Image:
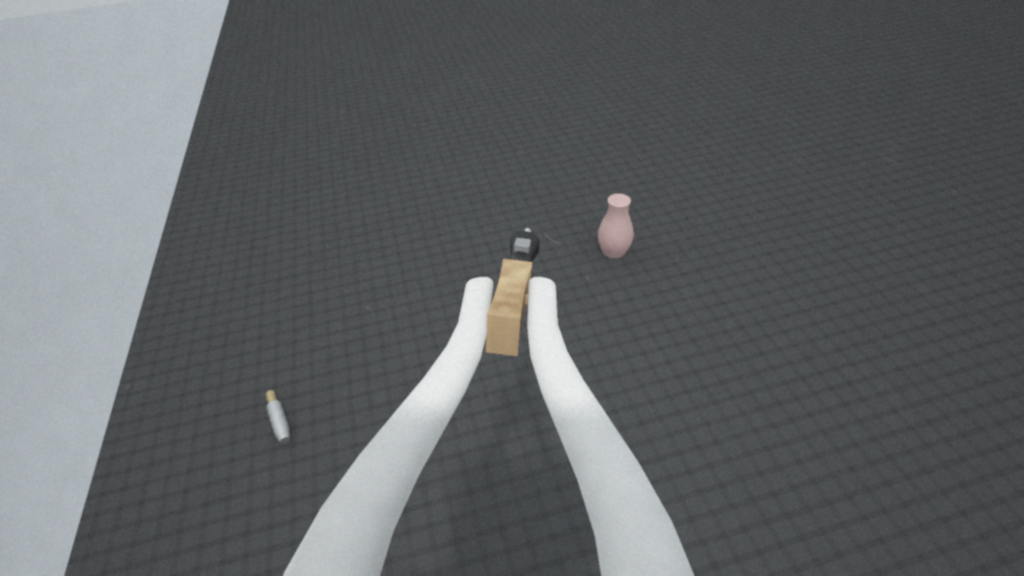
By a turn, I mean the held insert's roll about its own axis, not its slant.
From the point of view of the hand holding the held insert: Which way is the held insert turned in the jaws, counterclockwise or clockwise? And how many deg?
4° clockwise
